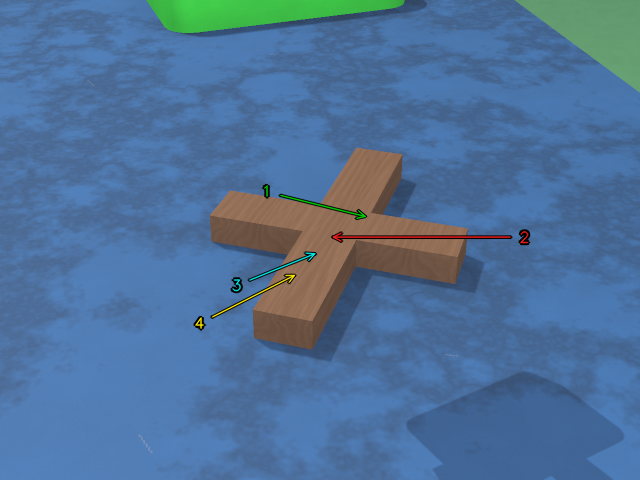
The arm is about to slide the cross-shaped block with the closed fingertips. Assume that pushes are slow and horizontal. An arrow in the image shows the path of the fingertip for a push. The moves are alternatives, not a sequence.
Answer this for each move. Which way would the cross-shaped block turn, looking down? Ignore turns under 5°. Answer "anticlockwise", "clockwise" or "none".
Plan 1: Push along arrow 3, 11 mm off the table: anticlockwise
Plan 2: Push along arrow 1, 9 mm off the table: clockwise
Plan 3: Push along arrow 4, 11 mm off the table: anticlockwise
